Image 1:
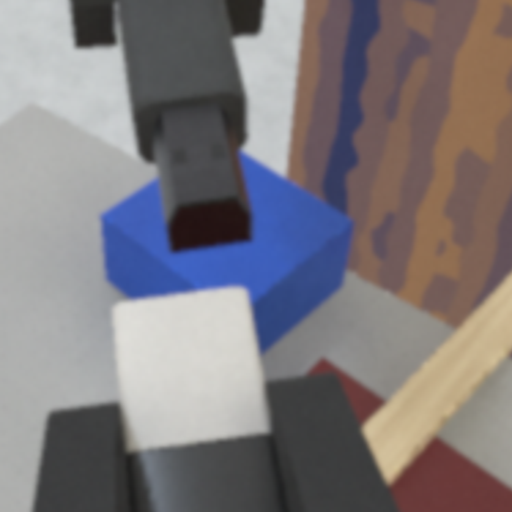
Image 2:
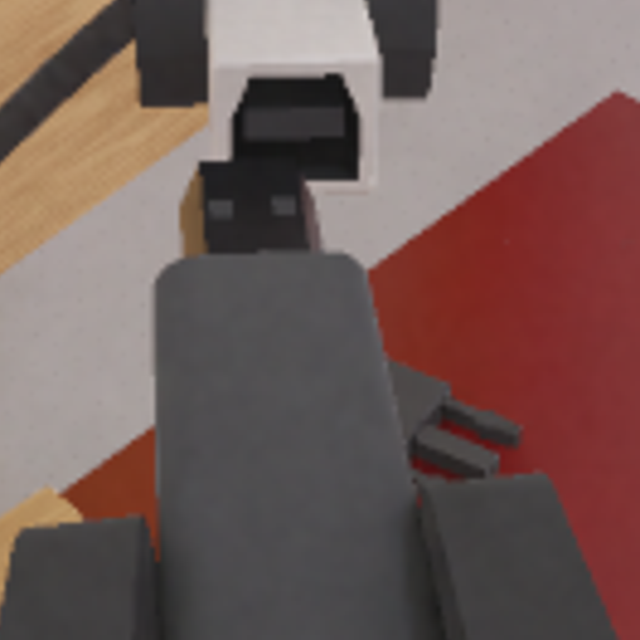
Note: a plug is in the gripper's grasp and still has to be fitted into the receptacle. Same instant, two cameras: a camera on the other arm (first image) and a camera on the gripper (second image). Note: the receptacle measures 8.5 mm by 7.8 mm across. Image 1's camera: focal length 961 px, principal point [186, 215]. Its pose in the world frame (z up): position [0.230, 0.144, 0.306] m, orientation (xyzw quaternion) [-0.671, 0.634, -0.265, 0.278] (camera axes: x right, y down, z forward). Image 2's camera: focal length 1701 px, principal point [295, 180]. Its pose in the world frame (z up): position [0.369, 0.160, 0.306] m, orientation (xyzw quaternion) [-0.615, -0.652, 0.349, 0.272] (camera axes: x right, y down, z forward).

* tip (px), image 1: [209, 226]
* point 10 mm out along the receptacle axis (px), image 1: [170, 230]
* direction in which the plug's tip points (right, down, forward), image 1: [0.13, 0.78, -0.61]
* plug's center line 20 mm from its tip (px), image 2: [271, 419]
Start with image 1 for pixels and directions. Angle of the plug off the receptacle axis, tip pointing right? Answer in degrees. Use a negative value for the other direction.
+1
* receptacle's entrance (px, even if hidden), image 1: [183, 324]
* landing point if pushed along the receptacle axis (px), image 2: [240, 131]
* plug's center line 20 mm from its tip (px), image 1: [181, 74]
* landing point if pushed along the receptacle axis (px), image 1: [225, 318]
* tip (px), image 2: [247, 211]
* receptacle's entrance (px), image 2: [295, 129]
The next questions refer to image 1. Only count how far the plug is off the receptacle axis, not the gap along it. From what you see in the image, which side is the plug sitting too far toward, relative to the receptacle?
The right
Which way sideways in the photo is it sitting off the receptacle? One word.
right
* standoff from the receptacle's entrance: 10 mm
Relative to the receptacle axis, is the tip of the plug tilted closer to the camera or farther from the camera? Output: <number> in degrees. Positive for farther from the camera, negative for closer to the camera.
0
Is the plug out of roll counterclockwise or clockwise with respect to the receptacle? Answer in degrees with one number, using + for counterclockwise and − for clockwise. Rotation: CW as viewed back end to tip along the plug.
0
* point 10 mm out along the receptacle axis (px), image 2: [307, 209]
